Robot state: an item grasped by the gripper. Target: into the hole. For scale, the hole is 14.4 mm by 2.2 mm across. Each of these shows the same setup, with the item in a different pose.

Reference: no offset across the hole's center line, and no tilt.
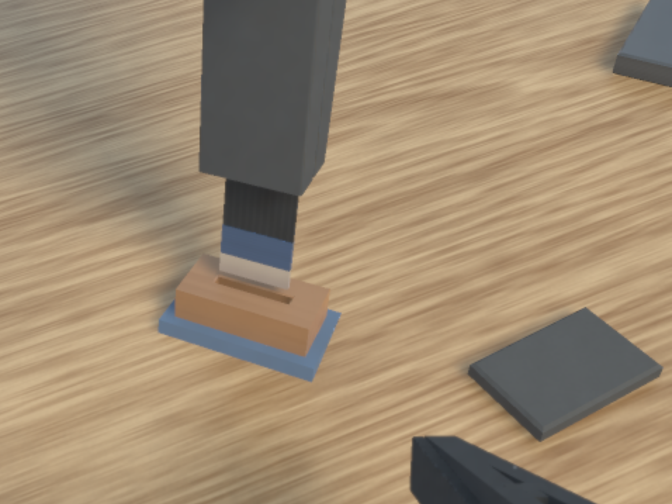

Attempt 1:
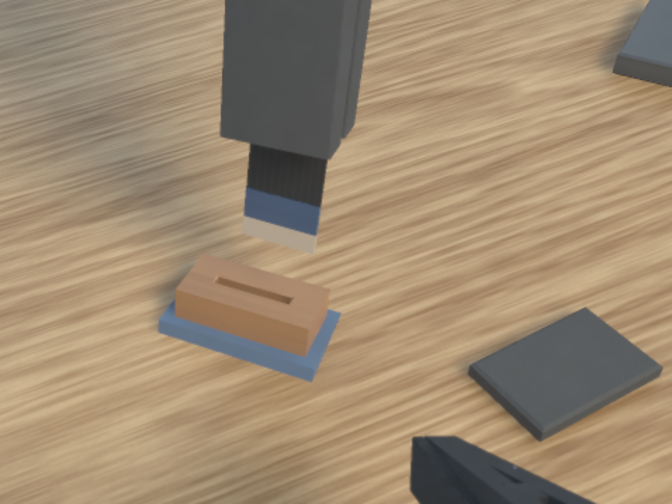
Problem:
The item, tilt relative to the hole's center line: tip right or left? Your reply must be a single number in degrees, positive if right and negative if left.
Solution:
-1
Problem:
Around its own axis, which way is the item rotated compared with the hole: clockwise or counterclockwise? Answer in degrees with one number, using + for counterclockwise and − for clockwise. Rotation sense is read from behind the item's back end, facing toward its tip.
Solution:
0
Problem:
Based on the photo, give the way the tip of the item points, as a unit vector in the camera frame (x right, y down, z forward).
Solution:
[0.01, 0.83, 0.56]

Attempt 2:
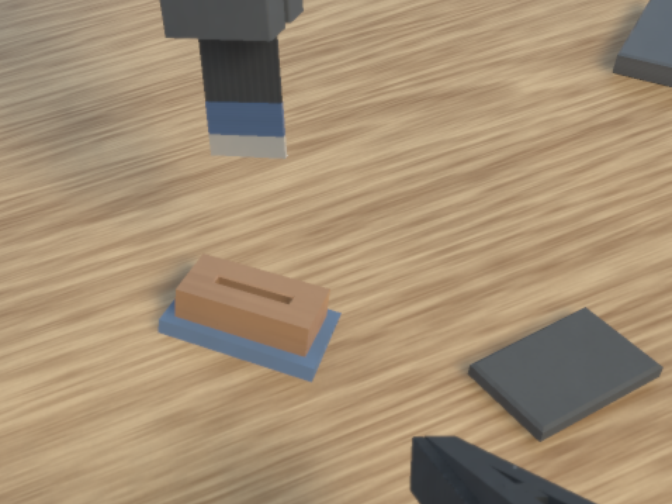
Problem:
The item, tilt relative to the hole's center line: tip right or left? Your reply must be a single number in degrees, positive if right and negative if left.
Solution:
9
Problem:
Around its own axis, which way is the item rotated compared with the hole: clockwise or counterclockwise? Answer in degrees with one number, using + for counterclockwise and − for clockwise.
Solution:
4
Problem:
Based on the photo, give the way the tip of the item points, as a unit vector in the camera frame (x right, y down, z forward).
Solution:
[0.15, 0.89, 0.43]

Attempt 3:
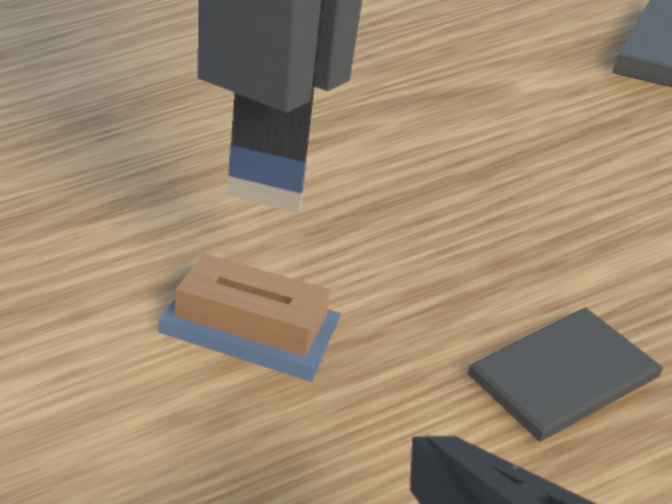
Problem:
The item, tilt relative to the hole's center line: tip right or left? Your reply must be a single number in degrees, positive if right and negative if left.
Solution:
0
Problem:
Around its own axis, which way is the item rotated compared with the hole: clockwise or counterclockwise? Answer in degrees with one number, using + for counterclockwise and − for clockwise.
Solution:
0
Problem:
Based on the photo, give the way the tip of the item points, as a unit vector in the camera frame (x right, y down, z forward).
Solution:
[0.00, 0.87, 0.49]

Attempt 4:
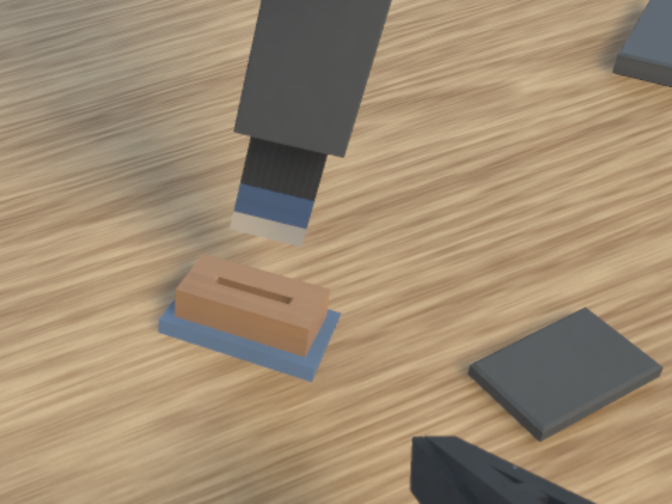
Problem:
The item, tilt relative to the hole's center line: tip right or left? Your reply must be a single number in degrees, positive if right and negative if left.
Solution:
-7
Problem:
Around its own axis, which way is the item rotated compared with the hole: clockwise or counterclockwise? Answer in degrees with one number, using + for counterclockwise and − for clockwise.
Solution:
13
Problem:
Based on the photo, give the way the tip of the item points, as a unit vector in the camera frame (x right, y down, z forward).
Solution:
[-0.11, 0.82, 0.56]

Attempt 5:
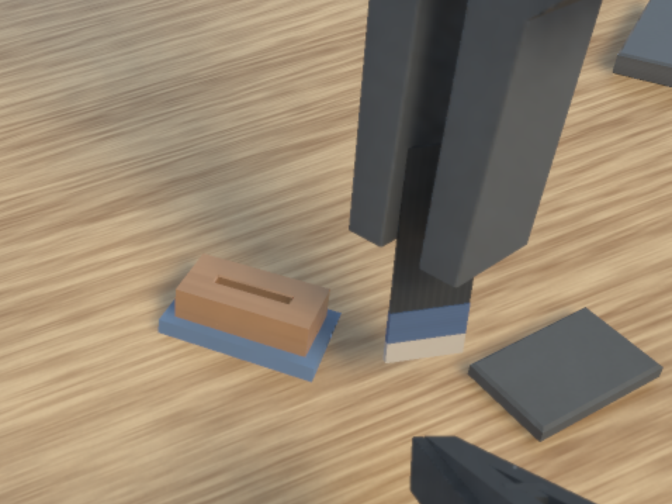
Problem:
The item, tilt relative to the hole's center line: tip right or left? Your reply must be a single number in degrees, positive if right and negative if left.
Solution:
3
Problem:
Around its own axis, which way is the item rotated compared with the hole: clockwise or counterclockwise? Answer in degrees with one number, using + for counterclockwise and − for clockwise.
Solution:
35
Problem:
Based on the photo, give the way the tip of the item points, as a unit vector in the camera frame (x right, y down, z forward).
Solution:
[0.06, 0.87, 0.49]

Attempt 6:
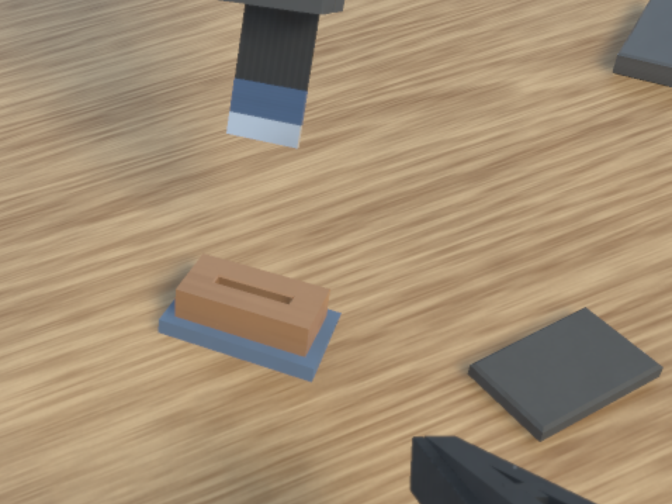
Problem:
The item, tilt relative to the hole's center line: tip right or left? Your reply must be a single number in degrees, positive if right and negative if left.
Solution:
-4
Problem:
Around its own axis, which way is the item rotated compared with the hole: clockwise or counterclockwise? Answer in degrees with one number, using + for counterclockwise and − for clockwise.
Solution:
-3
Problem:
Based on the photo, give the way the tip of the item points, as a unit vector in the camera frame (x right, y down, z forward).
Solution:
[-0.10, 0.96, 0.27]

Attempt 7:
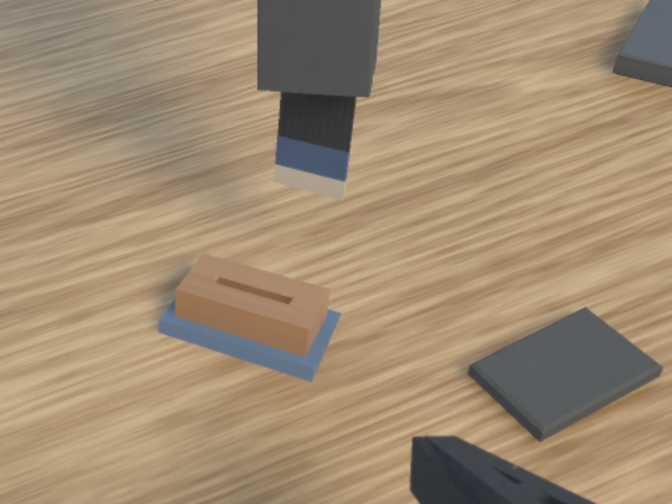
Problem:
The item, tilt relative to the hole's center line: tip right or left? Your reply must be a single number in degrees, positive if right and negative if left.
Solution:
1
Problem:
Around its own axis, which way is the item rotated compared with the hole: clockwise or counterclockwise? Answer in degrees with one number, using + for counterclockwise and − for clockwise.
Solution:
-2
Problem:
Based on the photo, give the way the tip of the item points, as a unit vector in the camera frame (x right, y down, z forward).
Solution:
[0.03, 0.84, 0.54]
